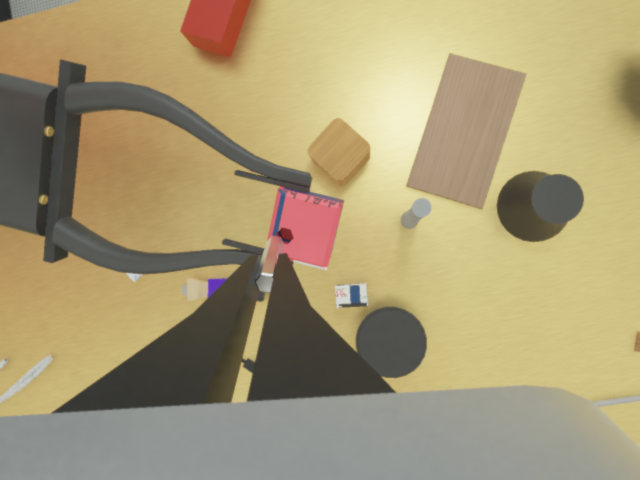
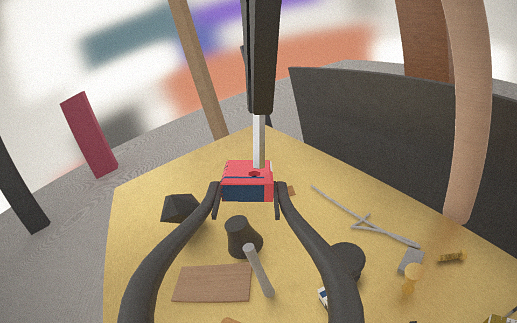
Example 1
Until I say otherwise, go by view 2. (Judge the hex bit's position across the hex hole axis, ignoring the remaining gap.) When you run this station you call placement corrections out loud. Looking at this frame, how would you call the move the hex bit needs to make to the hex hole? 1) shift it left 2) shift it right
1
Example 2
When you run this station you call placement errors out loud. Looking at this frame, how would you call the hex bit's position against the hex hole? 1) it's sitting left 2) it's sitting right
2
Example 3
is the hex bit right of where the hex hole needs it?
yes
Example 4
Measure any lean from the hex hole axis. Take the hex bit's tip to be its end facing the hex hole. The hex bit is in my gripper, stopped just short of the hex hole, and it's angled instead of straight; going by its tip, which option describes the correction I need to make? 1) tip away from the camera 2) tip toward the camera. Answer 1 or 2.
1
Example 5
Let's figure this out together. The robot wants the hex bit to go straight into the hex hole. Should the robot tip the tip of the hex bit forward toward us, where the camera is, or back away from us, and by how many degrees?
Back away from us, 9 degrees.
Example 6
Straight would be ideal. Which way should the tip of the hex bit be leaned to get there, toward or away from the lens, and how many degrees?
Away from the lens, 9°
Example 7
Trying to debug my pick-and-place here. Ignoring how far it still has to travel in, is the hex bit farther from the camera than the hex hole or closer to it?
Closer
